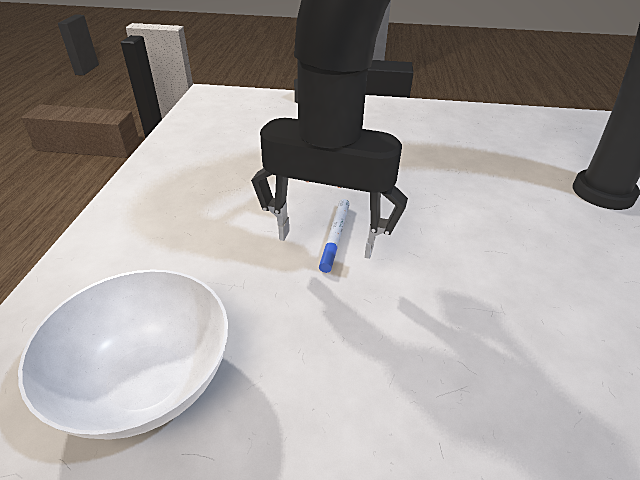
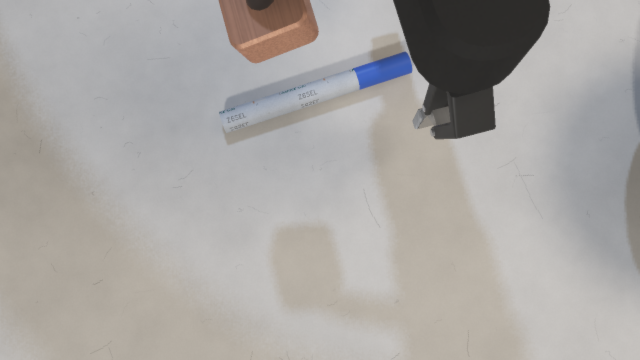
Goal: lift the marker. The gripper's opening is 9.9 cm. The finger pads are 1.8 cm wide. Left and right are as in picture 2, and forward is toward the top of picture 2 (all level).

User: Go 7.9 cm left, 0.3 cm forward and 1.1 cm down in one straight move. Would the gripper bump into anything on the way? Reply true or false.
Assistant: false
